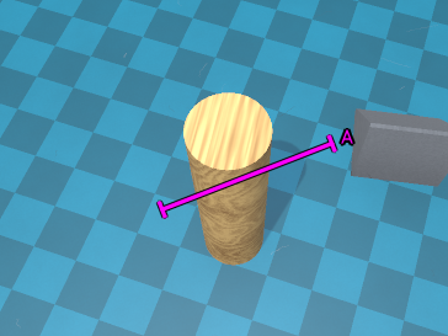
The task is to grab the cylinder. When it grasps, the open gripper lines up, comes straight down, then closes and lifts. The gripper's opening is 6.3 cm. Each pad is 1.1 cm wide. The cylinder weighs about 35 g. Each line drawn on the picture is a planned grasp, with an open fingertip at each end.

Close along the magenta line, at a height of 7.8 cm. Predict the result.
It's held firmly, and lifts cleanly.
